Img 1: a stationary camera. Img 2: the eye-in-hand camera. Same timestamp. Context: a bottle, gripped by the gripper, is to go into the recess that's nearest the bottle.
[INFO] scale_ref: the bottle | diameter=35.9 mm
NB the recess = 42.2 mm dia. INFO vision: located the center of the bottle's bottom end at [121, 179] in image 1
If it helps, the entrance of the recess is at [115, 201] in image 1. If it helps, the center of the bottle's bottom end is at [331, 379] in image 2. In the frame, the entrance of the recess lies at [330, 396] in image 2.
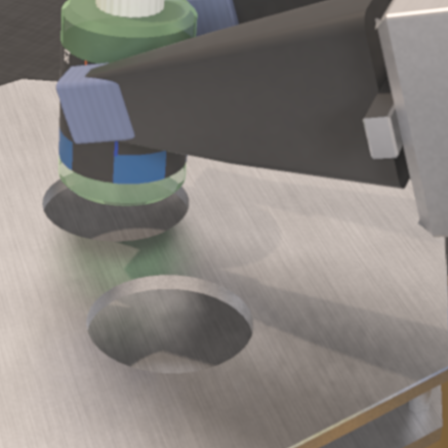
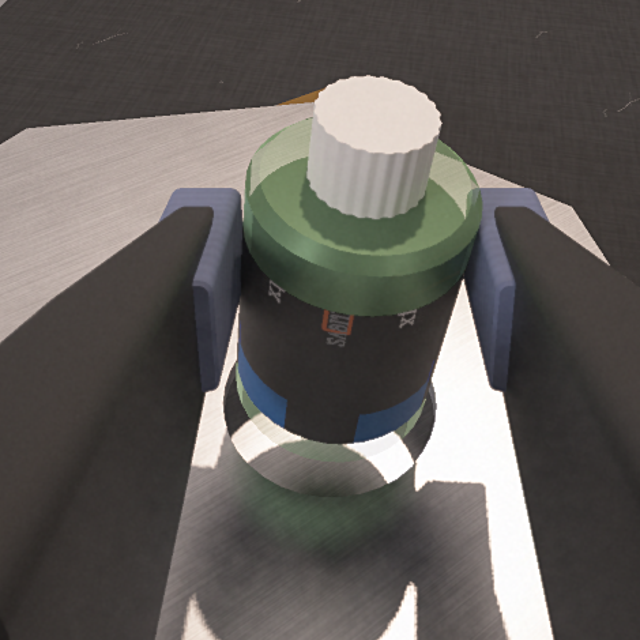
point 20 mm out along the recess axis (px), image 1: [115, 140]
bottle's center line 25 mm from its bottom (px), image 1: [125, 97]
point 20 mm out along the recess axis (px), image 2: [334, 330]
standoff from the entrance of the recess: 7.9 mm
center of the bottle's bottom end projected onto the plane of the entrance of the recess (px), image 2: [329, 404]
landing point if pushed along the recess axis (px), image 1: [121, 203]

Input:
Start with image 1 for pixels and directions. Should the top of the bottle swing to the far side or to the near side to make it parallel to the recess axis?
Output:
near side

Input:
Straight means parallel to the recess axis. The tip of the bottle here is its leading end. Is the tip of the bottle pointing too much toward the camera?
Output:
Yes

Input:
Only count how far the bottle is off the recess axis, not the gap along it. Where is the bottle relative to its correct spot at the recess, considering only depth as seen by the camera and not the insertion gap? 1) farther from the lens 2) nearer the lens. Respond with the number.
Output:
2

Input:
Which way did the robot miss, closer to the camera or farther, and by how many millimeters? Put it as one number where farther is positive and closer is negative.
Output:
-0.9 mm

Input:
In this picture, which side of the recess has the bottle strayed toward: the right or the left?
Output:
It has strayed toward the right.

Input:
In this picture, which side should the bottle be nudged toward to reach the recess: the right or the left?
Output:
It should be nudged toward the left.

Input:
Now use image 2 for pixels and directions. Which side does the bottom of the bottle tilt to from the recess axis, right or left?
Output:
left

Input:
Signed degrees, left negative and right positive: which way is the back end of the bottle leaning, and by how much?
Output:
+4°
